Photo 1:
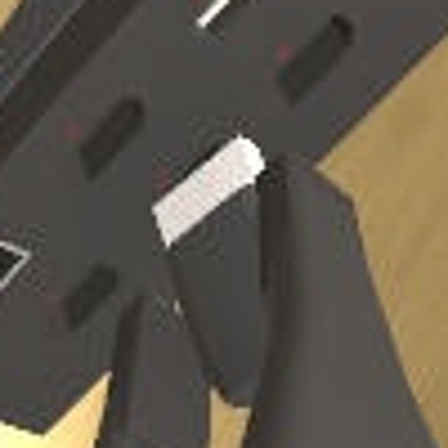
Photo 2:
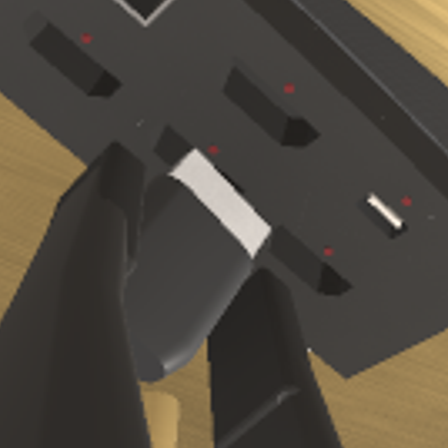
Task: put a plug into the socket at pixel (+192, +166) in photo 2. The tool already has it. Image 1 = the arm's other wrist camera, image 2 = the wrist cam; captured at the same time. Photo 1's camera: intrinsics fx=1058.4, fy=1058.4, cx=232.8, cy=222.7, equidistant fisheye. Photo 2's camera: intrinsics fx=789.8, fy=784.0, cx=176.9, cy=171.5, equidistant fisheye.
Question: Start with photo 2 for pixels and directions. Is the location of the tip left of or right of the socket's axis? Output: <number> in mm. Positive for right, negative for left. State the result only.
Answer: 8.4
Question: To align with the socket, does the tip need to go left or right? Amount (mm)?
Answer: 8.4 mm left
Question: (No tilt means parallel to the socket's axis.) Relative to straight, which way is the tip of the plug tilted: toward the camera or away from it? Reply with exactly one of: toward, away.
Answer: toward
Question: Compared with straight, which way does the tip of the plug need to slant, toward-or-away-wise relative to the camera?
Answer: Away from the camera
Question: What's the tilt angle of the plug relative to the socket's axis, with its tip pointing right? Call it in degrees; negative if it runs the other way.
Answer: 12.0
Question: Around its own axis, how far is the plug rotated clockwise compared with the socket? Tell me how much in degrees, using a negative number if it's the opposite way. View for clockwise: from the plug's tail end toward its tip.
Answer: 0.0
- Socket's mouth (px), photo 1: [186, 193]
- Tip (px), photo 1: [207, 177]
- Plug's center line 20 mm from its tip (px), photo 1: [239, 261]
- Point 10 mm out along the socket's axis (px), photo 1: [200, 226]
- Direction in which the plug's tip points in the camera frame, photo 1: [-0.30, -0.80, 0.52]
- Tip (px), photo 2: [223, 195]
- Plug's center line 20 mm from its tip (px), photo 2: [177, 253]
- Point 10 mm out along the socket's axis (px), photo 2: [180, 193]
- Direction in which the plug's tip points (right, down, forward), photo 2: [0.48, -0.55, 0.69]
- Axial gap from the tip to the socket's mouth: 5.2 mm
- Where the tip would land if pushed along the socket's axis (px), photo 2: [228, 181]
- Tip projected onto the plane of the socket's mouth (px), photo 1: [200, 160]
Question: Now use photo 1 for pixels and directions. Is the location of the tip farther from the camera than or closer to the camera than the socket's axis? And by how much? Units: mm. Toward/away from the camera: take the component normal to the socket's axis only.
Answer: 6.6 mm closer
